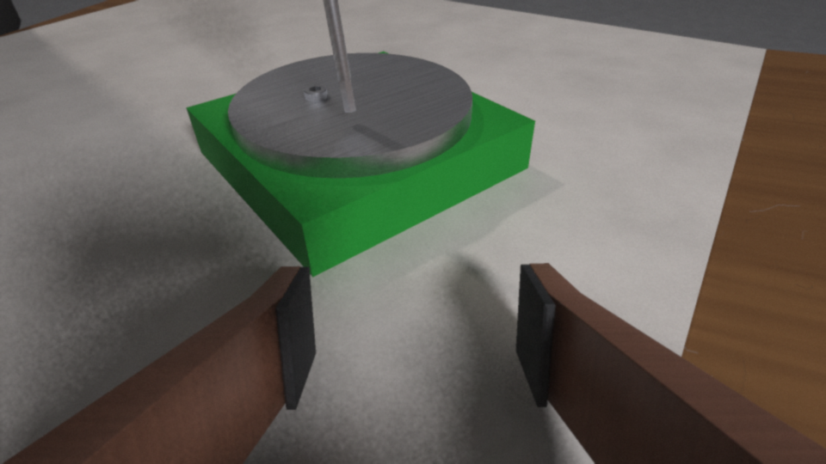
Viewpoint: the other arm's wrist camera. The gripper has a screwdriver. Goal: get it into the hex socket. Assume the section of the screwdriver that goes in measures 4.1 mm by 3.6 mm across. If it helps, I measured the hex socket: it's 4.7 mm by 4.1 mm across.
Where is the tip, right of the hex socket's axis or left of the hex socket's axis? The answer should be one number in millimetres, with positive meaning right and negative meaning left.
11
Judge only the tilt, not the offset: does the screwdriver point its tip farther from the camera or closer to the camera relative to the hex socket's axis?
closer
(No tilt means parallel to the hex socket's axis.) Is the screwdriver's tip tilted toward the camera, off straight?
Yes.
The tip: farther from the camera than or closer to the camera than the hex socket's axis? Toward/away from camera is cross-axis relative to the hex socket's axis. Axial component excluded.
closer
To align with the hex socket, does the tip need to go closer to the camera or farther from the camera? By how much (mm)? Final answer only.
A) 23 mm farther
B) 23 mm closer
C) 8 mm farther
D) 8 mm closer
A
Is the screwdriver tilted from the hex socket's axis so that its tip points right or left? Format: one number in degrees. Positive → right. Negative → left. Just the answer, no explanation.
4
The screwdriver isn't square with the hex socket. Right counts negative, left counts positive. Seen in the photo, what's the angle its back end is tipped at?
4°
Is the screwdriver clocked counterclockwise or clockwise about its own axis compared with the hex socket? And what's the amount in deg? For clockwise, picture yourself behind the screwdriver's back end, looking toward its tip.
Can't tell exactly from this view: somewhere between 10 degrees clockwise and 27 degrees counterclockwise. I'd look again from closer, or from another side.
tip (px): [350, 110]
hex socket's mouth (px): [315, 88]
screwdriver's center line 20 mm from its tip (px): [338, 45]
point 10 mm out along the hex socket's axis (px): [310, 60]
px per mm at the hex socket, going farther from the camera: 1.1
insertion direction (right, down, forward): [0.02, 0.77, 0.64]
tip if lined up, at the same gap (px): [314, 84]
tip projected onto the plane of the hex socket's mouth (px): [350, 114]
